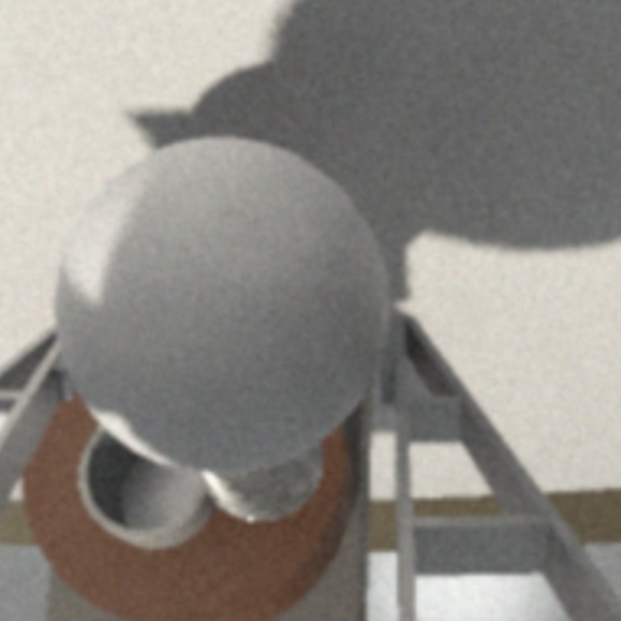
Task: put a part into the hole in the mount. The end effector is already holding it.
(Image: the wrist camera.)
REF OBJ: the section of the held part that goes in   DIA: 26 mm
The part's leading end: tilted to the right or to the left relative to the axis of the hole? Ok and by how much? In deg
left, 2°
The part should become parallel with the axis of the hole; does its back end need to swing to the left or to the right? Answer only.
left
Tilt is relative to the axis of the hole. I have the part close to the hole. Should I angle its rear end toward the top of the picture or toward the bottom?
Bottom
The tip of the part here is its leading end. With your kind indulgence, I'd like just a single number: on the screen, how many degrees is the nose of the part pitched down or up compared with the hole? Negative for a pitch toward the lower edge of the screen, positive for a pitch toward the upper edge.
-11°
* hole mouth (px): x=142, y=470
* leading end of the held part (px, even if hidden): x=263, y=466
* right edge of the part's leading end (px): x=319, y=467
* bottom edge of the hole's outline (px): x=138, y=530
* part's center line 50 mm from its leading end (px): x=227, y=332
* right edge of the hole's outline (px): x=201, y=471
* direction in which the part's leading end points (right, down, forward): [0.00, 0.57, 0.82]
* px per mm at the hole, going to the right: 4.3
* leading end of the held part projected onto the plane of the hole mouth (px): x=266, y=471
